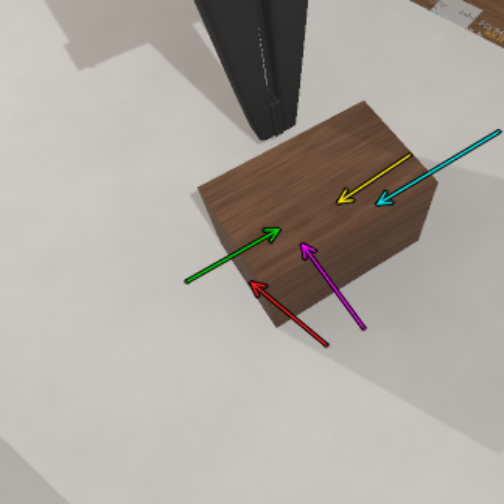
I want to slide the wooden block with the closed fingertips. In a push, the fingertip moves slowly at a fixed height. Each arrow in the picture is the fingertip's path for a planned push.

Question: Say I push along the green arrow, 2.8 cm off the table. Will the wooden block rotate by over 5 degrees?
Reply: No.

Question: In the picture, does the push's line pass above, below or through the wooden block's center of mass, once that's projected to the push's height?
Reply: Through it

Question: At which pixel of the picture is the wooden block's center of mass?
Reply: (319, 216)

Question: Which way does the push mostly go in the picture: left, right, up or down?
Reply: right

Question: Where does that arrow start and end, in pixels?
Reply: From (186, 281) to (278, 229)
